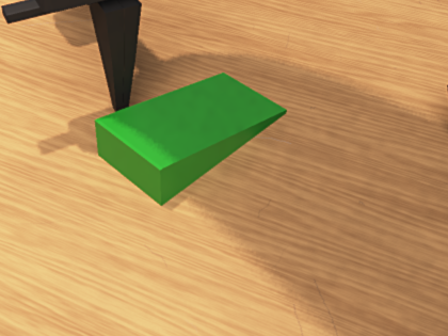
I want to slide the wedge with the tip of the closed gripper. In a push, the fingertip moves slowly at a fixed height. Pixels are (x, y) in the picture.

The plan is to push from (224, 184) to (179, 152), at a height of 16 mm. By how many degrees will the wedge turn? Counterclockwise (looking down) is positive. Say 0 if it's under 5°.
-11
